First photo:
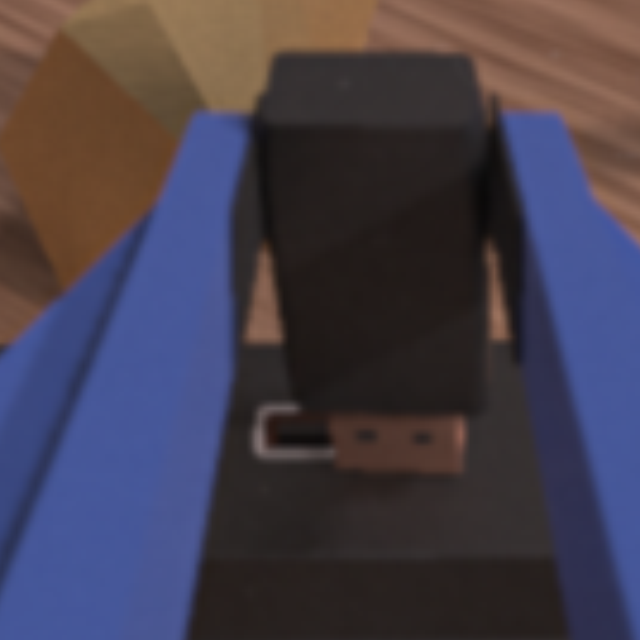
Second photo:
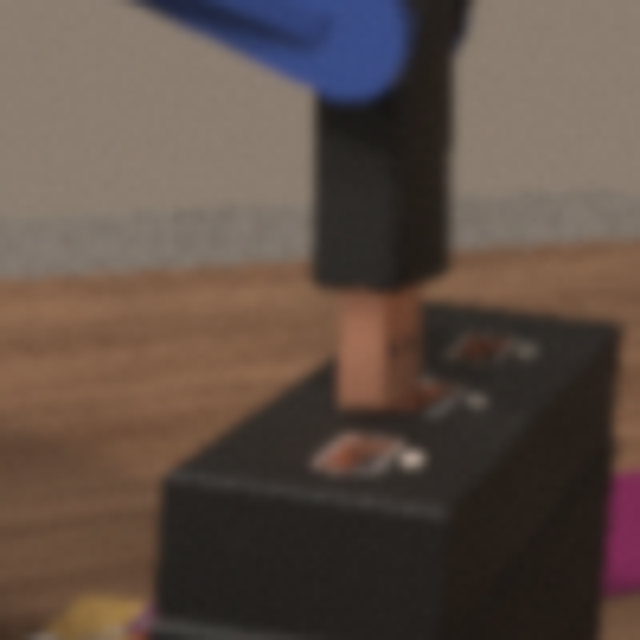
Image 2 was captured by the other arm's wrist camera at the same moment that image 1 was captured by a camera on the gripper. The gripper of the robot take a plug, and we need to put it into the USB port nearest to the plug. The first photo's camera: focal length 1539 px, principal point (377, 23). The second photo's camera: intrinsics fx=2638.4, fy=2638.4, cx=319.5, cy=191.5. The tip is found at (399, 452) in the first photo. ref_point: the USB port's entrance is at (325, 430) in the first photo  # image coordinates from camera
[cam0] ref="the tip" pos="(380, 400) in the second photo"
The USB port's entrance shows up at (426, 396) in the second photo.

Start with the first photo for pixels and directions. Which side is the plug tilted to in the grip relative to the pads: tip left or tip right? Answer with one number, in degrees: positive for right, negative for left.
3
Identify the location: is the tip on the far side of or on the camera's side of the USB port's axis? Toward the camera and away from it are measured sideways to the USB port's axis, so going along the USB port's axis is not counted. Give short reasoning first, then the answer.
The first photo: tip at (399, 452), USB port at (325, 430)
The second photo: tip at (380, 400), USB port at (426, 396)
Let g be the gap along the axis, d the offset away from the first photo's camera, and s the offset to the right in the first photo
s ≈ 7.1 mm
In the first photo it looks -2.4 mm out along the axis: 0.63 g + 0.77 d - 0.03 s = -2.4
In the second photo it looks -0.7 mm out along the axis: 0.98 g - 0.04 d - 0.22 s = -0.7
Solving: g = 0.7 mm, d = -3.4 mm
Final answer: camera's side
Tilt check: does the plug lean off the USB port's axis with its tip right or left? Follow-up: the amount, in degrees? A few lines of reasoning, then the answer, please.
Tip at (399, 452)
30 mm back along its center line: (381, 242)
If it were straight, that would be at (397, 224)
The difference has a component of 16.5 px left
At about 11.84 px/mm, that's 16.5 / 11.84 = 1.4 mm
Its top leans asin(1.4 / 30) = 3° that way, so its tip points right
Final answer: right, 3 degrees
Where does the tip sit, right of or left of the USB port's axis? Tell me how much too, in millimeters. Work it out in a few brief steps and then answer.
Tip at (399, 452), USB port at (325, 430)
Gap along the axis ≈ 0.7 mm
Pushed straight in, it lands at (399, 456)
Its miss has a component of 73.1 px right
Scale that way ≈ 10.26 px/mm
Offset = 73.1 / 10.26 = 7.1 mm
Final answer: right, 7.1 mm
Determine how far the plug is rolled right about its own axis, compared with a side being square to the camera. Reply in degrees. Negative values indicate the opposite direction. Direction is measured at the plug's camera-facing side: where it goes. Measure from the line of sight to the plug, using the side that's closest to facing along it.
-9
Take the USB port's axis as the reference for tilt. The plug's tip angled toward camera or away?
away
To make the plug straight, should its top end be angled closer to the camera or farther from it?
It should be angled farther from the camera.
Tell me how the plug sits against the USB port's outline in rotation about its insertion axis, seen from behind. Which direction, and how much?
Clockwise, 5 degrees
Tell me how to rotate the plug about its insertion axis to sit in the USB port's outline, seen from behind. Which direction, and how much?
Counterclockwise, 5 degrees
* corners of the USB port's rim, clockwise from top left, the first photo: (264, 411), (387, 410), (388, 449), (261, 451)
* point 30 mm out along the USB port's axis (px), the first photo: (313, 205)
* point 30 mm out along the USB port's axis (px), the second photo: (449, 109)
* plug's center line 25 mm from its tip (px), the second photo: (384, 154)
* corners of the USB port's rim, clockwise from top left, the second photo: (389, 405), (417, 382), (461, 388), (435, 411)
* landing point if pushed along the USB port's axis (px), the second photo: (379, 406)
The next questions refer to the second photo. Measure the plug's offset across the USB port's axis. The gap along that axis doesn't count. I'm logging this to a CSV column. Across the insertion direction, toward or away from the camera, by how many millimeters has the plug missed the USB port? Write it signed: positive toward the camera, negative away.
6.4
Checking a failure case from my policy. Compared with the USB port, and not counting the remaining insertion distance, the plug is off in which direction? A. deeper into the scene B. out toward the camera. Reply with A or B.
B
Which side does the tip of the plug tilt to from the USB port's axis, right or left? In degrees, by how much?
right, 3 degrees
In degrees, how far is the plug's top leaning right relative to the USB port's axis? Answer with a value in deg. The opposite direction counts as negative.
-3
